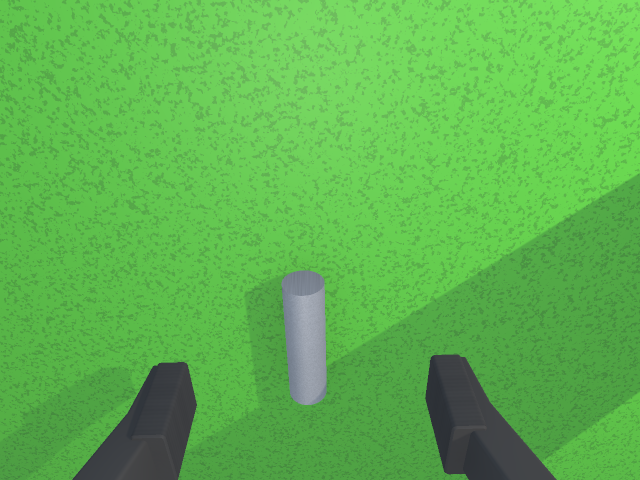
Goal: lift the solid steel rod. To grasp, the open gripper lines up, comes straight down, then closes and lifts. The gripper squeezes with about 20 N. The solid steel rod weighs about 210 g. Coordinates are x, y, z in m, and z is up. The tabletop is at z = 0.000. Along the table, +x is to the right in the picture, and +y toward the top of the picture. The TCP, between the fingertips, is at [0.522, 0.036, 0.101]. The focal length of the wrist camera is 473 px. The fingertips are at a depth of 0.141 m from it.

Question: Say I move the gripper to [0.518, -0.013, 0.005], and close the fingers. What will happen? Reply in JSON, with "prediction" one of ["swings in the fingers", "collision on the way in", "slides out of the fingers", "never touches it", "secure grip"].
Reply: {"prediction": "secure grip"}

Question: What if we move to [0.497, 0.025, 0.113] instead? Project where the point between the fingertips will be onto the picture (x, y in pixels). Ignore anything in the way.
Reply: [223, 441]

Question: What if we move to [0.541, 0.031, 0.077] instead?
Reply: [365, 338]

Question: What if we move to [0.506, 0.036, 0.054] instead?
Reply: [267, 288]

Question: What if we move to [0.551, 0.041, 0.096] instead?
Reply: [408, 357]

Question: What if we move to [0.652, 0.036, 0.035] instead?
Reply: [620, 257]

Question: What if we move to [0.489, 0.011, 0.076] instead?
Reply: [221, 376]

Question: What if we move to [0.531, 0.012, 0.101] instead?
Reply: [339, 432]

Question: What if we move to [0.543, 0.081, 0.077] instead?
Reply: [380, 210]
